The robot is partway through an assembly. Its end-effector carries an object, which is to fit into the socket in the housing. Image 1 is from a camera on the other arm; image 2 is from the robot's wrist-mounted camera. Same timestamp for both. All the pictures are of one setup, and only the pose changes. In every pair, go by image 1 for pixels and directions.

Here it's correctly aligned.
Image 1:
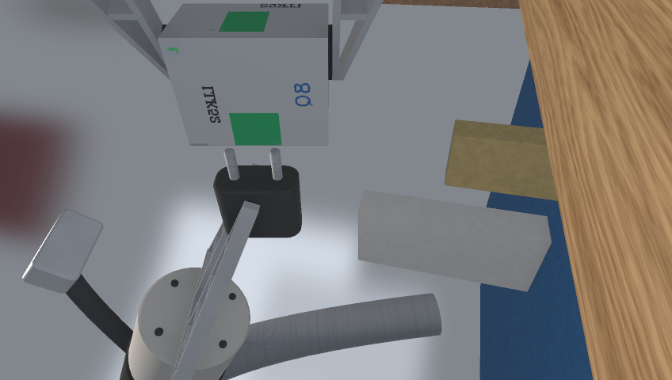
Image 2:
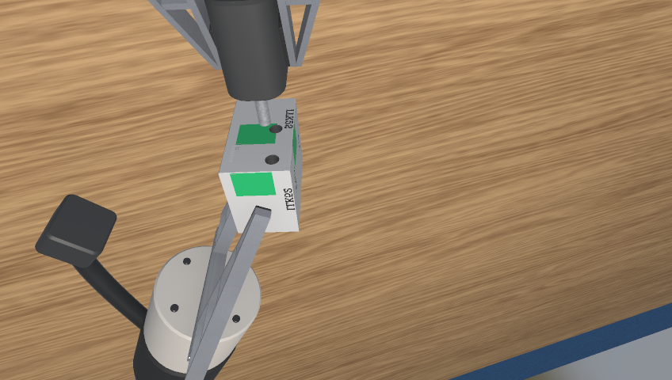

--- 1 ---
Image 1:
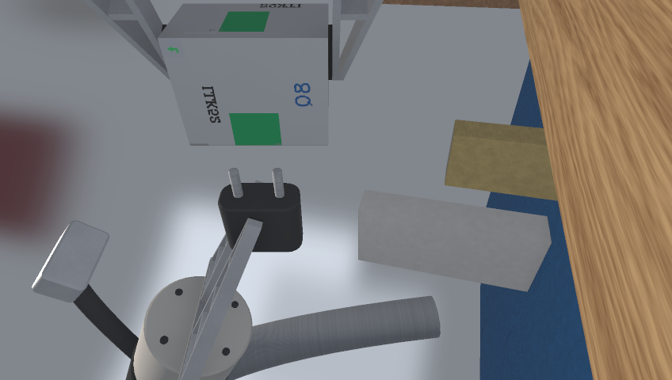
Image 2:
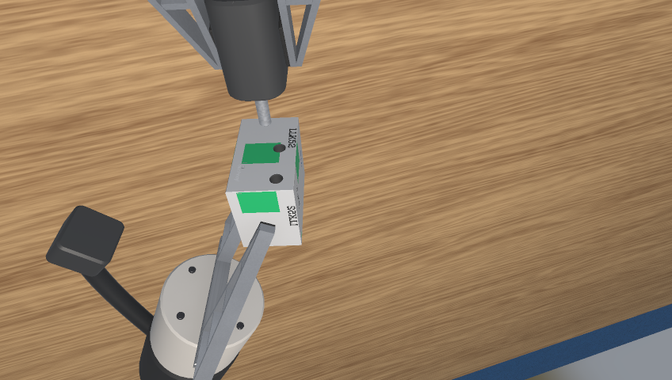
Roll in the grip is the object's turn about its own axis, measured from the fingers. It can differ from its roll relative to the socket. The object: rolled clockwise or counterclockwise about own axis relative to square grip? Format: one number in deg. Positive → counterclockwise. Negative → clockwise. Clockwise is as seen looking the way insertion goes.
0
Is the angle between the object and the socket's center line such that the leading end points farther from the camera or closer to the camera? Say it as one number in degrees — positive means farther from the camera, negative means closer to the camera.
0
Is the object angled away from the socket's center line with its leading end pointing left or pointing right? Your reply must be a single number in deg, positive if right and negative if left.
0
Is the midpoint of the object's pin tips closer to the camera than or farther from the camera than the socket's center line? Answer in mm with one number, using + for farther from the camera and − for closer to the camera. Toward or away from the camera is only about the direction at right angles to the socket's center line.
0.0
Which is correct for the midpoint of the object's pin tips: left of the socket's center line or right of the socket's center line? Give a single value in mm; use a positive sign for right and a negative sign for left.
-0.1
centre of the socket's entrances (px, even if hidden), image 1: [245, 114]
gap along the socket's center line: 28.4 mm

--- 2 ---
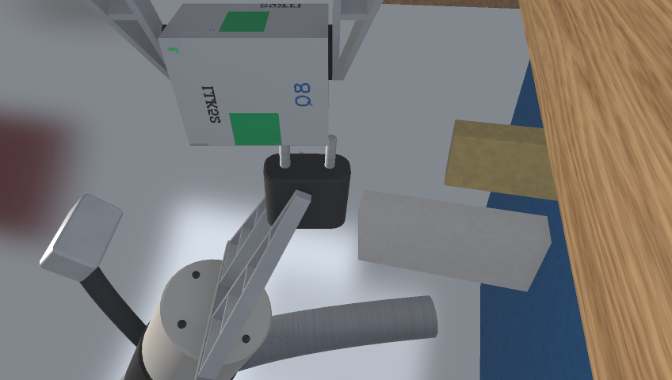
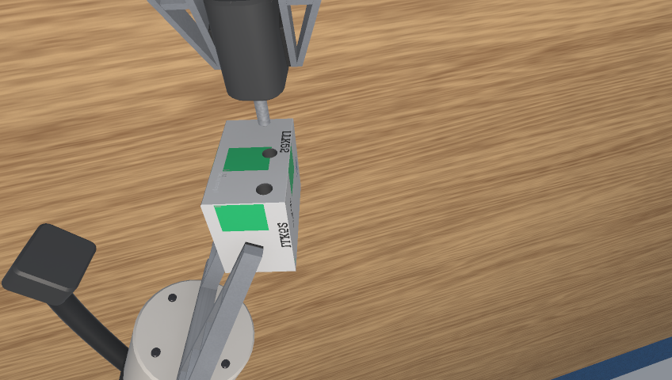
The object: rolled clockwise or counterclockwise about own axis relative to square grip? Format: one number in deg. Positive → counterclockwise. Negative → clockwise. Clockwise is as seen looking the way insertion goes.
-3
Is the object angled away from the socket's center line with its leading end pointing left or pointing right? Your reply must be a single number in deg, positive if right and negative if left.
+3
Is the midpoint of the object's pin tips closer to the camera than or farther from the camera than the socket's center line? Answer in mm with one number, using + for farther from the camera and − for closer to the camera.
-4.2
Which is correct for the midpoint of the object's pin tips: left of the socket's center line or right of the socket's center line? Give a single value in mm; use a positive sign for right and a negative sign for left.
+23.3
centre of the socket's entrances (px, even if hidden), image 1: [245, 114]
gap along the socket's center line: 10.3 mm

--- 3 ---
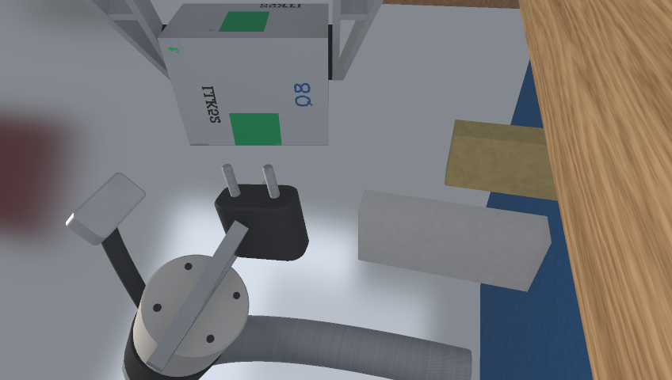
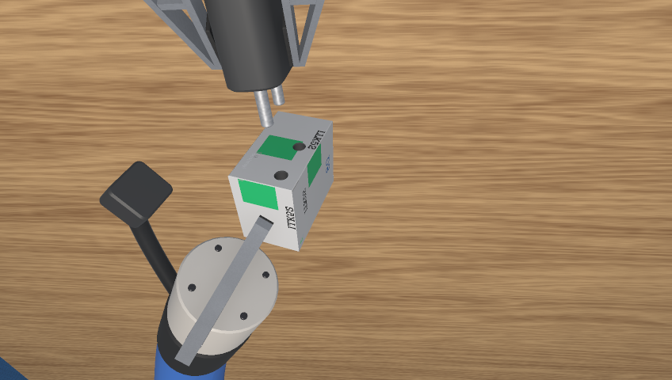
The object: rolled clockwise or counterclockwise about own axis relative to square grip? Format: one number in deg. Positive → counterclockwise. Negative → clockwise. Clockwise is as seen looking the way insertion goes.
-7
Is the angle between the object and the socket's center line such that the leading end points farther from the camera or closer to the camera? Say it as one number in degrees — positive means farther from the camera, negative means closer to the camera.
+10
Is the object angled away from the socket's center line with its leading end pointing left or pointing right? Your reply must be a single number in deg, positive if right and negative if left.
-6
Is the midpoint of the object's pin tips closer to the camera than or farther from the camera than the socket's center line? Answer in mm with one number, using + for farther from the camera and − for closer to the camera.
-2.5
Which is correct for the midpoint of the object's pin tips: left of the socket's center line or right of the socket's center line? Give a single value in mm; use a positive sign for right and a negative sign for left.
-3.3
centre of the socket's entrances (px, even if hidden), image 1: [245, 114]
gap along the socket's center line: 23.4 mm

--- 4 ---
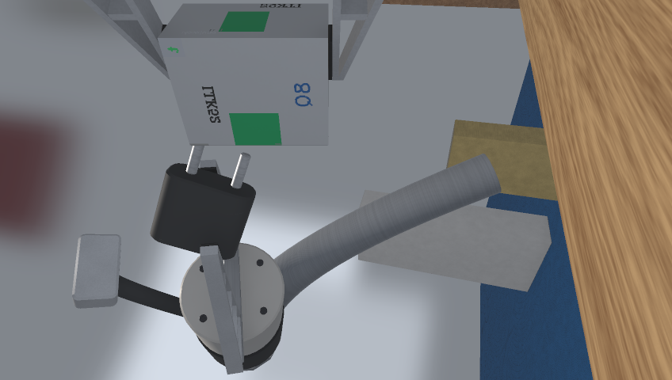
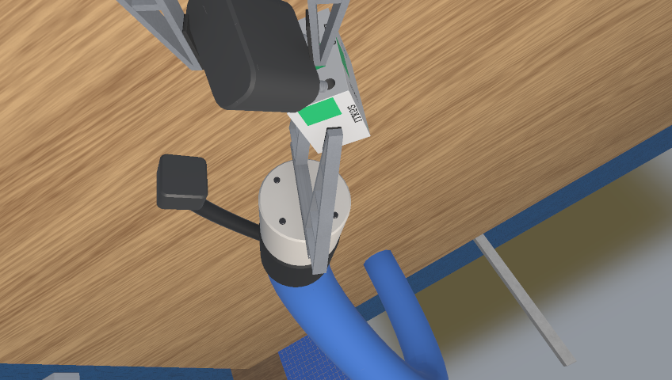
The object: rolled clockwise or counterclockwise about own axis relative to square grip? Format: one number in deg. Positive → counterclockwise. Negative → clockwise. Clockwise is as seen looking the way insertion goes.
+22
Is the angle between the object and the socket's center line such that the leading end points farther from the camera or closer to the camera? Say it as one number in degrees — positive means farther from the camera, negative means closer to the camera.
+18
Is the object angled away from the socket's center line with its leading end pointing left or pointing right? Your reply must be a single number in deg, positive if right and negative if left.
+27
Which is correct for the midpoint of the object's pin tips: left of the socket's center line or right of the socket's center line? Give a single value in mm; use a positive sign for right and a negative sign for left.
-10.8
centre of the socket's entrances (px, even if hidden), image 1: [245, 114]
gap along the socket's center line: 15.3 mm

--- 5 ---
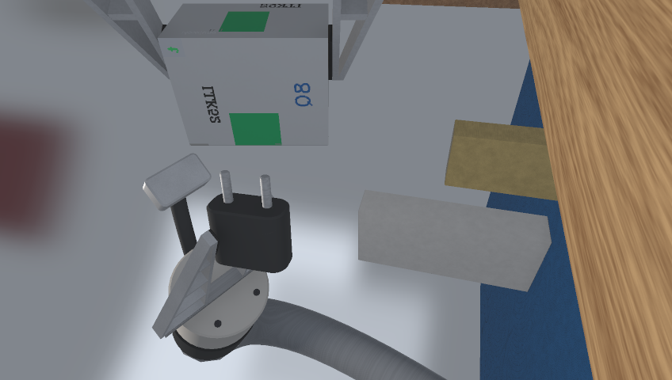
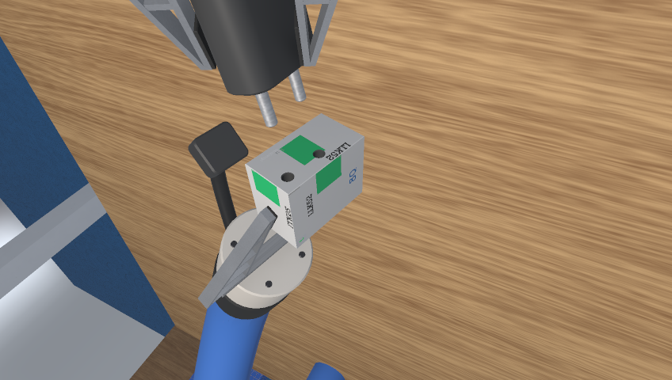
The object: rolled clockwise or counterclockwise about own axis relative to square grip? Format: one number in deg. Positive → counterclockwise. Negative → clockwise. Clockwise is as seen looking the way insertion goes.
-31
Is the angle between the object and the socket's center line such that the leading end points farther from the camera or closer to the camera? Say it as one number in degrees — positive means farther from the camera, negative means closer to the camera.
+15
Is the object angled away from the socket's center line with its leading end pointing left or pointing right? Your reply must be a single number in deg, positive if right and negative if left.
+4
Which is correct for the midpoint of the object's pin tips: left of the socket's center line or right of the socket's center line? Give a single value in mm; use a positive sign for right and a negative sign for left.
-4.8
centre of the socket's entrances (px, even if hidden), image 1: [245, 114]
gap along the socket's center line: 30.6 mm
